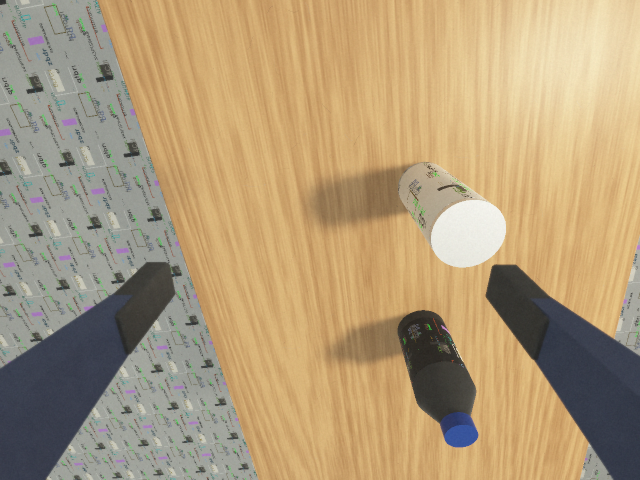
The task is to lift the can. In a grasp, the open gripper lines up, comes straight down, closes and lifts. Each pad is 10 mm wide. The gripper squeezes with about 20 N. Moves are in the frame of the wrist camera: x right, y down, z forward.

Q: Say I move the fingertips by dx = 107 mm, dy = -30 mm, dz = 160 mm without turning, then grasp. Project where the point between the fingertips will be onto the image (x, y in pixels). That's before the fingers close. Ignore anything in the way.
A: (456, 219)

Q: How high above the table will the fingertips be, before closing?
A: 104 mm

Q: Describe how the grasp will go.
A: It's held firmly, and lifts cleanly.
